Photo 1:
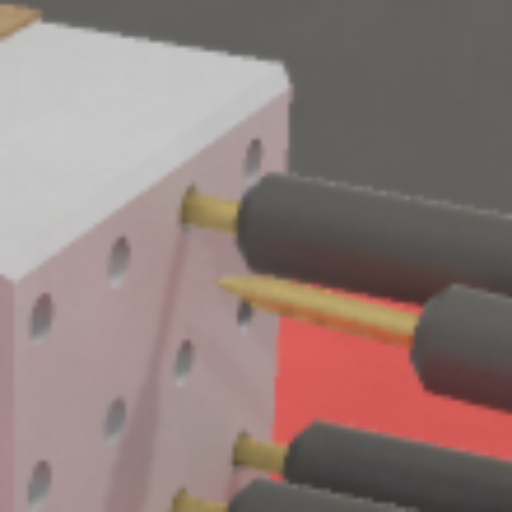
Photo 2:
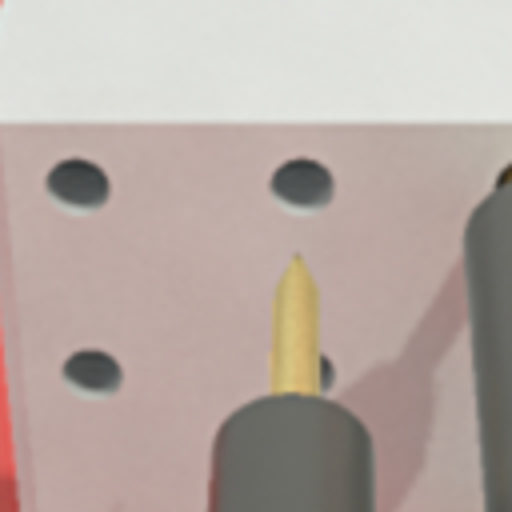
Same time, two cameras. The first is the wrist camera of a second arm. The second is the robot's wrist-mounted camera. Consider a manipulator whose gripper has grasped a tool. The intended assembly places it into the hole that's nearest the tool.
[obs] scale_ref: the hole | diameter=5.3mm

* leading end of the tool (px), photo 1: x=215, y=280
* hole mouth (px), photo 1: x=118, y=261
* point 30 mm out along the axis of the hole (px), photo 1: x=389, y=314
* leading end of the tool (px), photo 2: x=297, y=256
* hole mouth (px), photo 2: x=302, y=187
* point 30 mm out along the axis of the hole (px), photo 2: x=295, y=393
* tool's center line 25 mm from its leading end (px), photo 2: x=293, y=459
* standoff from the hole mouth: 11.0 mm
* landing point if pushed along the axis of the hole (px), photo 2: x=300, y=187
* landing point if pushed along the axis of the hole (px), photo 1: x=118, y=261

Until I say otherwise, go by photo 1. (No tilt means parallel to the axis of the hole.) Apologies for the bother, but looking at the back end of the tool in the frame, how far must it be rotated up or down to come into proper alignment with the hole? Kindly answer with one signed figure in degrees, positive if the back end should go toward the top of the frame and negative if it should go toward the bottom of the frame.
+3.0°

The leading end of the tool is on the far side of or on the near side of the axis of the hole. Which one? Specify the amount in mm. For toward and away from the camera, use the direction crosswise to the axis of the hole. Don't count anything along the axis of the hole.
near side, 0.2 mm

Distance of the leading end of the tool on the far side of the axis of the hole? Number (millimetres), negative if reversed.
-0.2

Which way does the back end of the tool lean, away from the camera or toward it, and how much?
Away from the camera, 1.5 degrees.

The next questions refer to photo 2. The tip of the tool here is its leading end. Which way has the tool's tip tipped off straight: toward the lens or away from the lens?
Toward the lens, by 3.4°.

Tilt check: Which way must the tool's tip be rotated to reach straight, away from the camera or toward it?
The tip must be rotated 3.4° away from the camera.
